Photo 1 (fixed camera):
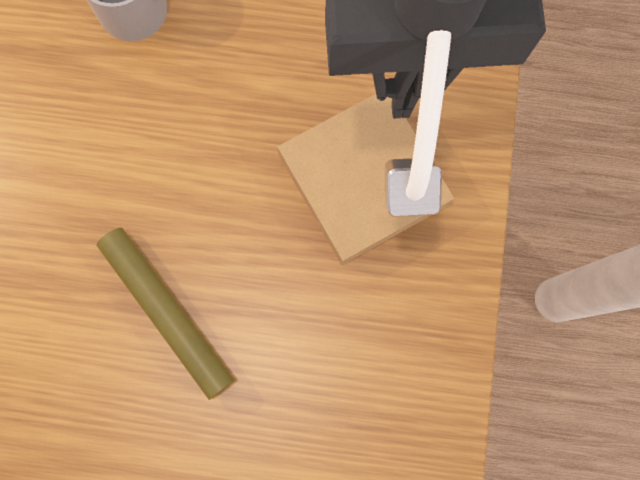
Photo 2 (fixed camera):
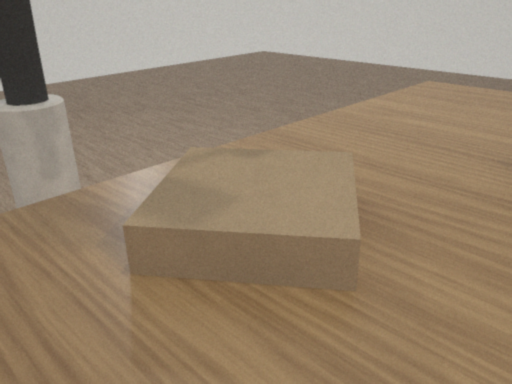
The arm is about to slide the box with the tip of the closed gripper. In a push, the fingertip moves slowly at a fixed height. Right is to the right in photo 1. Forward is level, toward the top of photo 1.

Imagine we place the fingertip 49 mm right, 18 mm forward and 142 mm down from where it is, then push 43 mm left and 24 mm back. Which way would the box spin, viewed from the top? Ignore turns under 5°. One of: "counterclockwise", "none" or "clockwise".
none
